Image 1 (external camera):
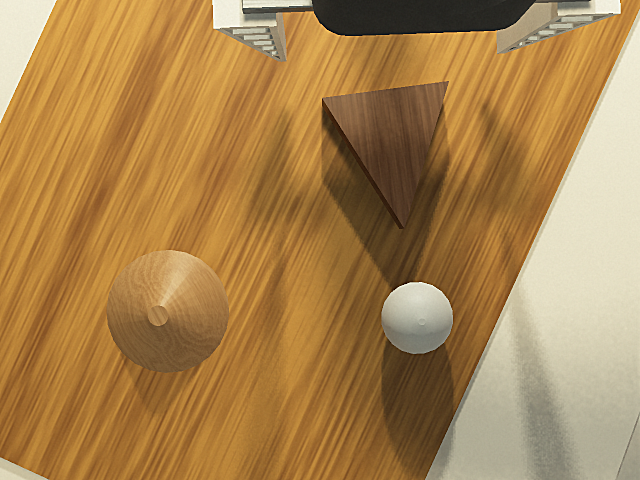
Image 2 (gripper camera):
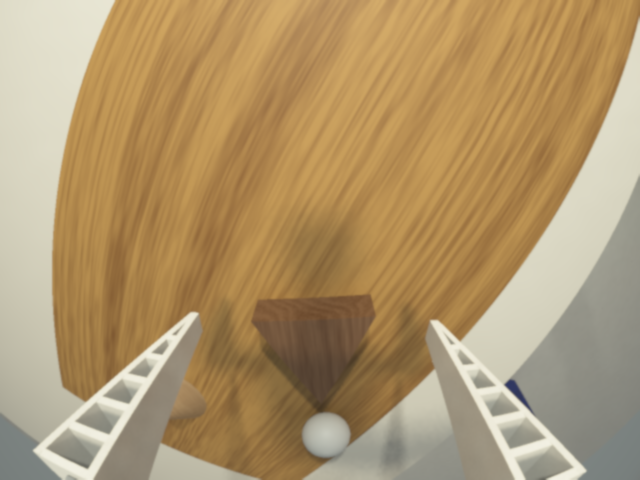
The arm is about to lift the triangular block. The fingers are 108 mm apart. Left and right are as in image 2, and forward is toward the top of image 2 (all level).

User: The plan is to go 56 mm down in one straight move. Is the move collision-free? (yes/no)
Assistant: no
